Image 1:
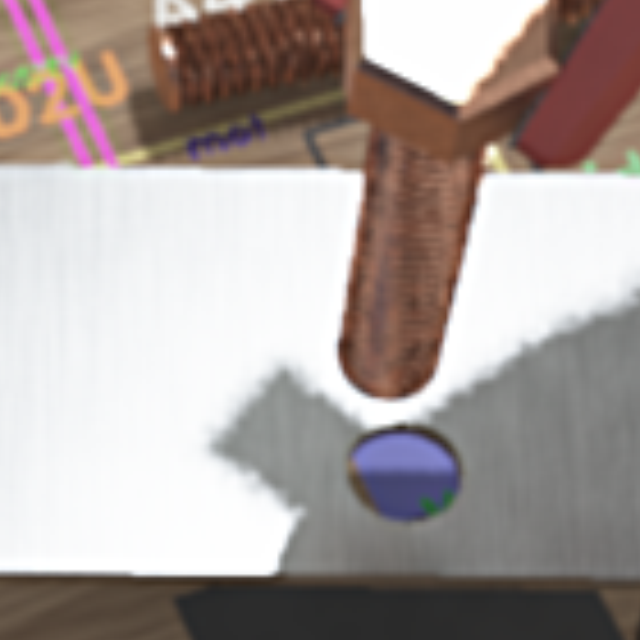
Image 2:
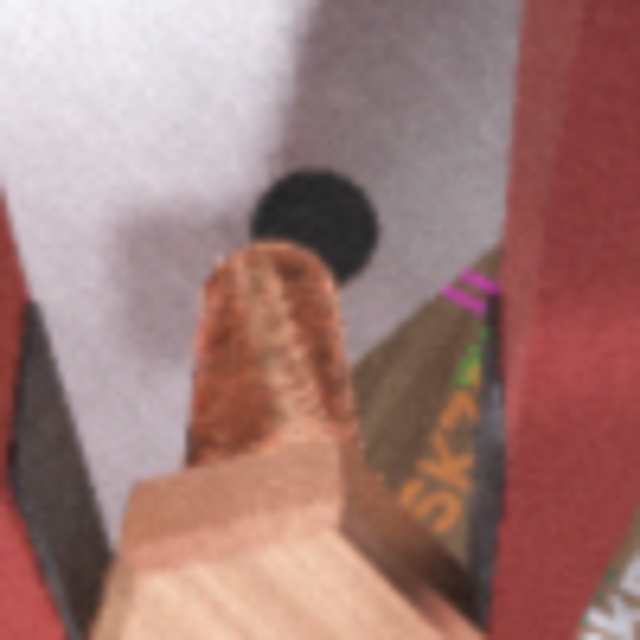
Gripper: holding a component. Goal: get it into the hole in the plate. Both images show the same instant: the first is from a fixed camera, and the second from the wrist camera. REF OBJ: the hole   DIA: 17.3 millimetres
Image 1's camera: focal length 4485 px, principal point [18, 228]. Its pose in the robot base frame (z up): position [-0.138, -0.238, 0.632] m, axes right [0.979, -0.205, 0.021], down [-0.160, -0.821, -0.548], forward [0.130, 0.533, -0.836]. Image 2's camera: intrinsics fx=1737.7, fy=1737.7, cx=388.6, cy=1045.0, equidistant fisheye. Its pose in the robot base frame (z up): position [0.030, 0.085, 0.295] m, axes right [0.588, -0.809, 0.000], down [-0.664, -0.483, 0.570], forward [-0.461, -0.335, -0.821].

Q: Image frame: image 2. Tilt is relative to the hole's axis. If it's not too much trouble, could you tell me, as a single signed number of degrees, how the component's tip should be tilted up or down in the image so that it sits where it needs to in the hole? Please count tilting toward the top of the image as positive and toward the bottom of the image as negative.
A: -5°

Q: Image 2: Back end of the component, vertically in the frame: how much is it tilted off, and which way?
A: 5°, down

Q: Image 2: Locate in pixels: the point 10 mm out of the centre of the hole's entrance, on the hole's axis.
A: [311, 242]

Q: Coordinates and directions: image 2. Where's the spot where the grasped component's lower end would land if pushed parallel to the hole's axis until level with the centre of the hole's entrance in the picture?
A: [285, 260]

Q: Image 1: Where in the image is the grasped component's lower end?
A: [387, 356]

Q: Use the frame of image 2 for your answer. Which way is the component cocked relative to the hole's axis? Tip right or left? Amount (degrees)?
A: Left, 4 degrees

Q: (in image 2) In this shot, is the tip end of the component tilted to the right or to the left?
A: It's tilted to the left.

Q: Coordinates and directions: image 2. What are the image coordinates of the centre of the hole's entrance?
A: [314, 231]

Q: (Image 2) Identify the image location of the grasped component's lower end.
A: [269, 303]

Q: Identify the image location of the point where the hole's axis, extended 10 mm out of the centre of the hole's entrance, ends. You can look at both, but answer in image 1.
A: [411, 437]

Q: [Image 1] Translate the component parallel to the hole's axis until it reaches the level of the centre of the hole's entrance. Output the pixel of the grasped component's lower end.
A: [367, 473]

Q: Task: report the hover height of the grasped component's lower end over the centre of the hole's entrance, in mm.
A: 32.9 mm

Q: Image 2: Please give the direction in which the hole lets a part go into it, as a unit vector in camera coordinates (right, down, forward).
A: [0.00, -0.57, 0.82]

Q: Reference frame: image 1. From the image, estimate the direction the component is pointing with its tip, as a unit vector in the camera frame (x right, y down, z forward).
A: [-0.01, 0.45, 0.89]

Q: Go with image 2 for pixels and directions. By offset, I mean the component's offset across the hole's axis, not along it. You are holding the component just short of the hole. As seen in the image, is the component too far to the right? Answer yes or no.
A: No

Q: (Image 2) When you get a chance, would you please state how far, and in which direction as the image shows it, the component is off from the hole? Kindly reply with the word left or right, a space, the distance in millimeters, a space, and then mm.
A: left 3.8 mm

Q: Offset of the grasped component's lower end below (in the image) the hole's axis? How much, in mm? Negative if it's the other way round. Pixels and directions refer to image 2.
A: 3.9

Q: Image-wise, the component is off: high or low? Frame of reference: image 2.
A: Low

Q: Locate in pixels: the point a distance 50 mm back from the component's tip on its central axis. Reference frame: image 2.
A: [272, 448]

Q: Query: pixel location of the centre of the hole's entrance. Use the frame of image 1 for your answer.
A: [404, 471]

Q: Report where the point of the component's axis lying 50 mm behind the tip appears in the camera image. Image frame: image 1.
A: [419, 193]
